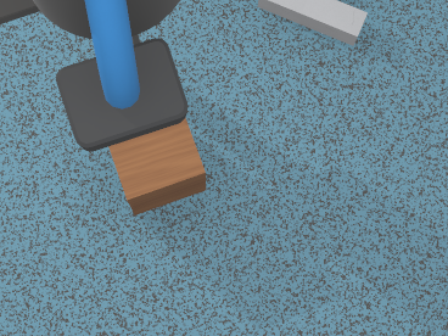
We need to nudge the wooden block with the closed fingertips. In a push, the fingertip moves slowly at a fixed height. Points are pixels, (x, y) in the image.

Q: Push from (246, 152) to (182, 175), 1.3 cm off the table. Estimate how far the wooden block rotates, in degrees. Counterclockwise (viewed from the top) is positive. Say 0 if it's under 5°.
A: -11
